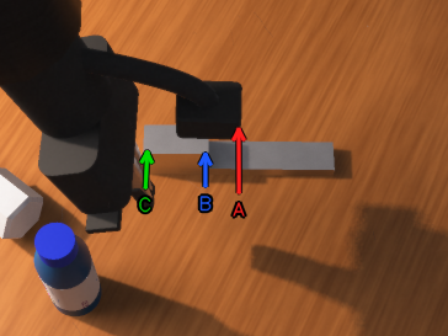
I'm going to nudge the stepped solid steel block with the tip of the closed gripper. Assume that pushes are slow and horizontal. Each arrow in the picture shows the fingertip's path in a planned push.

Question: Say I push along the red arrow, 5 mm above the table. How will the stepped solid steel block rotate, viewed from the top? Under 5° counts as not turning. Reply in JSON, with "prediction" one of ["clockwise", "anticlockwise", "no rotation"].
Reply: {"prediction": "anticlockwise"}
